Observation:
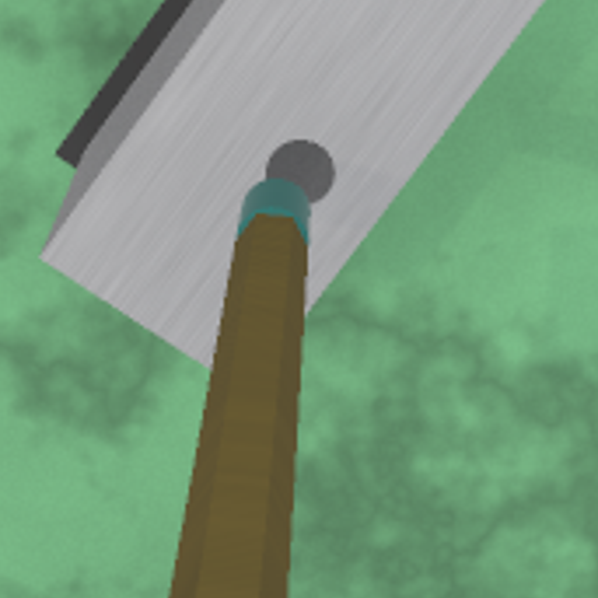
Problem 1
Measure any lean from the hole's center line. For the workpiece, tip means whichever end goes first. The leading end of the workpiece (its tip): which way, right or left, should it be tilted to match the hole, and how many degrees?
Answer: Left, 2°
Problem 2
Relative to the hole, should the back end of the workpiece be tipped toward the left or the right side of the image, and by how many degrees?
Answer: Toward the right side, 2 degrees
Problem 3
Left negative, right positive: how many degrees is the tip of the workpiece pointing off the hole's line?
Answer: 2°
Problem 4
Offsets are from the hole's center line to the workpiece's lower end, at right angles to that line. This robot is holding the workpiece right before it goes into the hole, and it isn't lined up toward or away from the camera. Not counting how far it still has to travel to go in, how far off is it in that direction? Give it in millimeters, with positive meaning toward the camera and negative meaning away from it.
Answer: -1 mm
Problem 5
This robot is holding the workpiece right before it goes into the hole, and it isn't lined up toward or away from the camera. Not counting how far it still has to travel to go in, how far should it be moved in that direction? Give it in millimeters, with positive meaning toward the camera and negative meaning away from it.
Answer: +1 mm
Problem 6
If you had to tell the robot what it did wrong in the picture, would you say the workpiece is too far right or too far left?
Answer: I'd say it's too far left.
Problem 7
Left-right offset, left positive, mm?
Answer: 3 mm
